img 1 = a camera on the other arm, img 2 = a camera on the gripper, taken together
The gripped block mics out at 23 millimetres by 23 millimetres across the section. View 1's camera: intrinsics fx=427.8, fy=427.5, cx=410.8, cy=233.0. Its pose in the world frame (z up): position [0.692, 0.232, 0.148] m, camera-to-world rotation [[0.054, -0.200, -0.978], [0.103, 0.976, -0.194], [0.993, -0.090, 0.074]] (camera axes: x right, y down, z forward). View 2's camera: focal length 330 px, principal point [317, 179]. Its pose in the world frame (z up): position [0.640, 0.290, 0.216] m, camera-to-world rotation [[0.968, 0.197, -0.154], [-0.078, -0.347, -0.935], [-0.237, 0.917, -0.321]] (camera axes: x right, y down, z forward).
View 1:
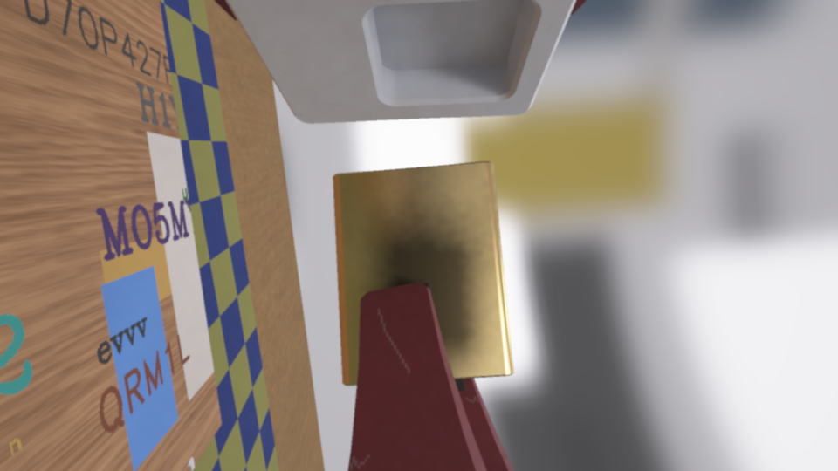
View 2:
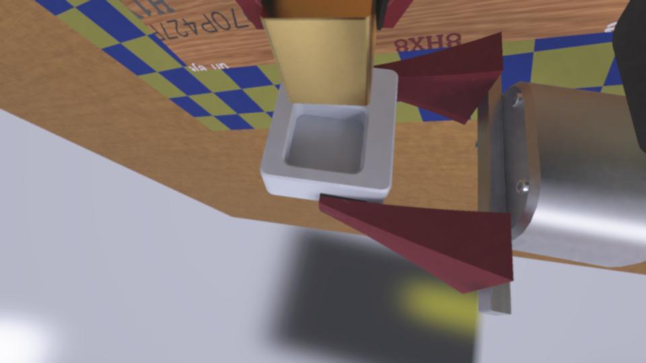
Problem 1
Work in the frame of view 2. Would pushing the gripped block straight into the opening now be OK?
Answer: No. Tilt the gripped block's tail end 7° right, pivoting on its leading end. Move the gripped block 0.0065 m towards the camera. Then push it straight in.
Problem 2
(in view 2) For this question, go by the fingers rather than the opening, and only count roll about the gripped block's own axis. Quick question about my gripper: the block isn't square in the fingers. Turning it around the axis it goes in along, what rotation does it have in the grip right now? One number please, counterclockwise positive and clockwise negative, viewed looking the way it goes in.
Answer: -7°
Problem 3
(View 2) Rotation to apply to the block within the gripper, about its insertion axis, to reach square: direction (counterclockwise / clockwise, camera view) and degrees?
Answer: counterclockwise, 7°
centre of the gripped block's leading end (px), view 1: [415, 186]
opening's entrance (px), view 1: [448, 61]
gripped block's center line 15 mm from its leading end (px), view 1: [421, 276]
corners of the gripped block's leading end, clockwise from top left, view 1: [330, 173], [495, 159], [477, 195], [358, 205]
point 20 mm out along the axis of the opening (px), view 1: [453, 164]
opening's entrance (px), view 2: [326, 134]
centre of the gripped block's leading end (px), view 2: [333, 72]
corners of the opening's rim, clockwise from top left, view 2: [296, 100], [367, 108], [360, 173], [282, 162]
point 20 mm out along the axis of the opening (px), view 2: [328, 98]
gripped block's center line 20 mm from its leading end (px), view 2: [325, 14]
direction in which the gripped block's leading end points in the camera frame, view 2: [0.13, 0.39, 0.91]
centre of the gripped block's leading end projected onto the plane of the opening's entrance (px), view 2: [330, 119]
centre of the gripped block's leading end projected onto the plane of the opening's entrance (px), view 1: [412, 62]
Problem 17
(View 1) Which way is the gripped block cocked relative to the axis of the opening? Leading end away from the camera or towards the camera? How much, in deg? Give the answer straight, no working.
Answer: towards, 7°
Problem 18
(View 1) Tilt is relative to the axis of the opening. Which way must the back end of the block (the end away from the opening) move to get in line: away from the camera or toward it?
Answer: Toward it
